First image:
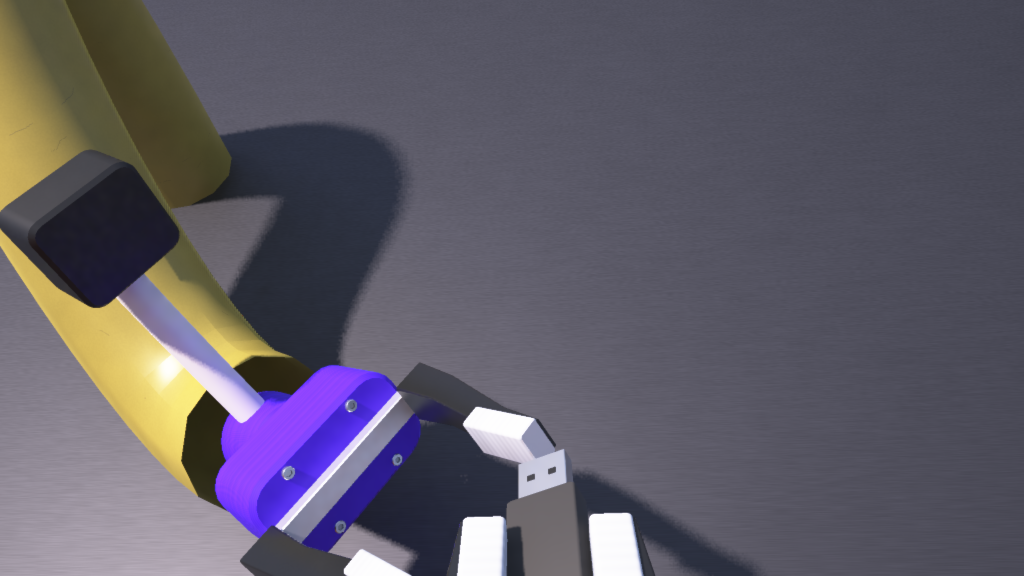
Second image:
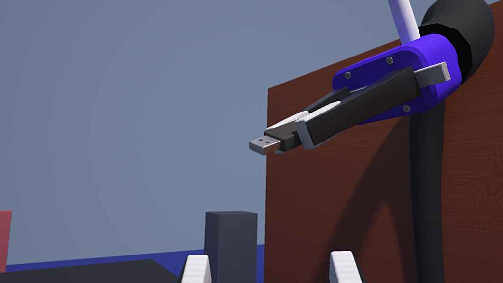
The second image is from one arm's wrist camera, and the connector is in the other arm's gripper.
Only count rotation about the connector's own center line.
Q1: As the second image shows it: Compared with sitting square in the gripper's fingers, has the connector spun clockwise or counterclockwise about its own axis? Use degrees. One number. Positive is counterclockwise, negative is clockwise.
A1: -23
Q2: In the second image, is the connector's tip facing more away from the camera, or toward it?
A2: toward
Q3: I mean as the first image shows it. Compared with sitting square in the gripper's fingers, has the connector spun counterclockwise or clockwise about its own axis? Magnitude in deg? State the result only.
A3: counterclockwise, 23°
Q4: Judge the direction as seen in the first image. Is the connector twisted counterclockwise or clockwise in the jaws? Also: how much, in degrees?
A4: counterclockwise, 23°
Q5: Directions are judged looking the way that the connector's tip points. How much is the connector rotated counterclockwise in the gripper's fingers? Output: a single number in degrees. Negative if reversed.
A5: 23
